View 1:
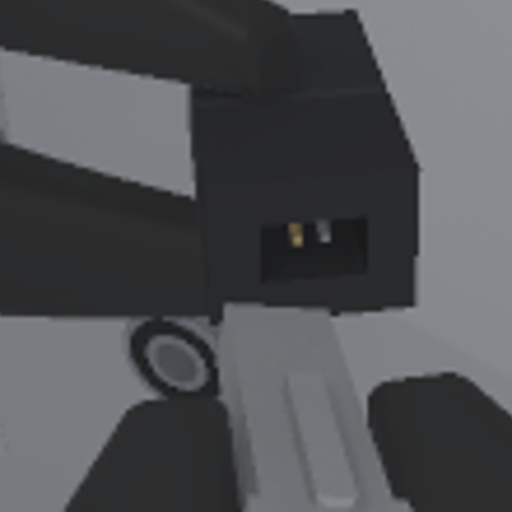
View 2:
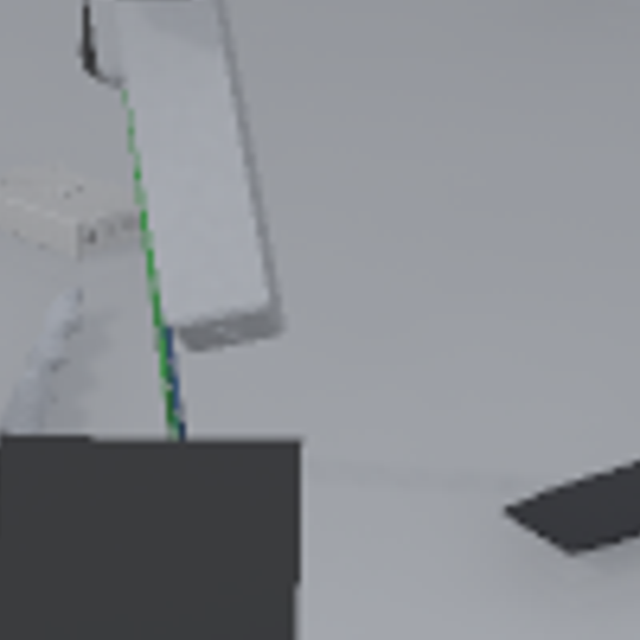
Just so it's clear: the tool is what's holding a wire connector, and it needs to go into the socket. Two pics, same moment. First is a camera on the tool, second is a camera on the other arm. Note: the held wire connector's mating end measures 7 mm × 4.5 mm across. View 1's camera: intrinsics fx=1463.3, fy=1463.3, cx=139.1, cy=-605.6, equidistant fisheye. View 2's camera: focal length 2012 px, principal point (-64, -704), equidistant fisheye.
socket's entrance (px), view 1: (313, 250)
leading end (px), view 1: (271, 333)
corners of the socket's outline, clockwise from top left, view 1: (259, 226), (367, 216), (366, 273), (260, 283)
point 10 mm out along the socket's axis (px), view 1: (333, 330)
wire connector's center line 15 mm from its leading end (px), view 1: (297, 437)
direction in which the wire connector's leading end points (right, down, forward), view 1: [-0.02, 0.18, 0.98]
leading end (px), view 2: (228, 332)
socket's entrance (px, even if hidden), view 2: (147, 462)
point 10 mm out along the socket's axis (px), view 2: (156, 251)
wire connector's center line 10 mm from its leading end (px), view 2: (192, 123)
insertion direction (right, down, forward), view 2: [-0.08, 0.75, -0.65]
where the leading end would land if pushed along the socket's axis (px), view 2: (224, 452)
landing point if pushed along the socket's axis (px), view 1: (264, 290)
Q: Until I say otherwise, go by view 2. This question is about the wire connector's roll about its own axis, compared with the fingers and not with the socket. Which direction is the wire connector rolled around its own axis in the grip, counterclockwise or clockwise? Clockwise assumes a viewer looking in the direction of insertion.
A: clockwise
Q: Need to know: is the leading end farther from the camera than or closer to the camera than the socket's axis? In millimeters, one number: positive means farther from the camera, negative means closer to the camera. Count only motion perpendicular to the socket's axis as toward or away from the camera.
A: -3.5
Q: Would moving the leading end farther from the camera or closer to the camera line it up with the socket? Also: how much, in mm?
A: 3.5 mm farther
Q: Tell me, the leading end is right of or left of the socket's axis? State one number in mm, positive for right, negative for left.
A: 3.3
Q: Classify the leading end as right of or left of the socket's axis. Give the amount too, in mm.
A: 3.3 mm right
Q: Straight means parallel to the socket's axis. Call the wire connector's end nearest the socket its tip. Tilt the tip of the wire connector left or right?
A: Left
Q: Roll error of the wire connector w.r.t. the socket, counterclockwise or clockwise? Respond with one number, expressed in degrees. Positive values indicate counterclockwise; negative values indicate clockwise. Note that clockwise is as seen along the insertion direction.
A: -10
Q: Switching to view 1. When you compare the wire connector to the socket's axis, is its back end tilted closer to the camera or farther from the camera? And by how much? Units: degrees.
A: 10 degrees closer
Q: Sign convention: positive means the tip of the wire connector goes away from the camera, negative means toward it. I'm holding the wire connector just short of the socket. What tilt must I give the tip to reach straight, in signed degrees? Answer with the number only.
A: -10
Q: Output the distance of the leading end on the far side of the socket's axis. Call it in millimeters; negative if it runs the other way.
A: 2.6
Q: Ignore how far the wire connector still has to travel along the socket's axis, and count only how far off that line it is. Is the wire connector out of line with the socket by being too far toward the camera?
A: No
